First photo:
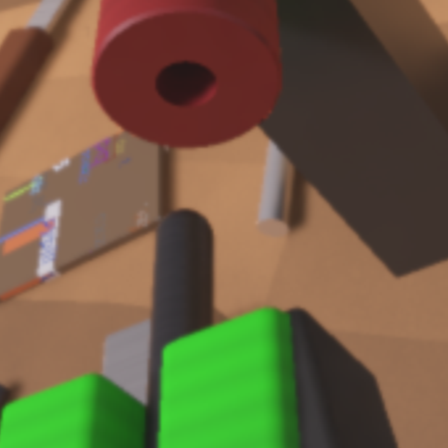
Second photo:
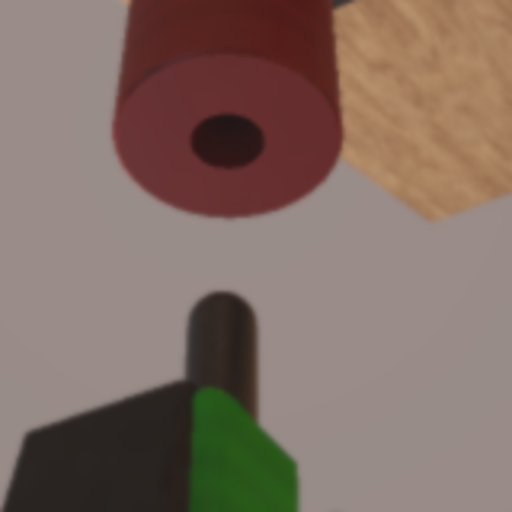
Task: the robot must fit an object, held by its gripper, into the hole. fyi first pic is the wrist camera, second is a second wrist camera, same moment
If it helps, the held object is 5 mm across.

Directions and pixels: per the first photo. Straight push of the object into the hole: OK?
Yes. It's lined up and straight, so slide it straight in.
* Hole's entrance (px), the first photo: [186, 84]
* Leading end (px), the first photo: [185, 215]
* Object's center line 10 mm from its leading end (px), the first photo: [182, 315]
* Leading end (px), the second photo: [223, 299]
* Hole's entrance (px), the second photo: [227, 141]
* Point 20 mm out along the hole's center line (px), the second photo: [222, 338]
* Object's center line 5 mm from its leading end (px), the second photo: [221, 356]
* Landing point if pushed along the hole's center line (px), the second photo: [227, 139]
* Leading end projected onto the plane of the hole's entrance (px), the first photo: [188, 84]
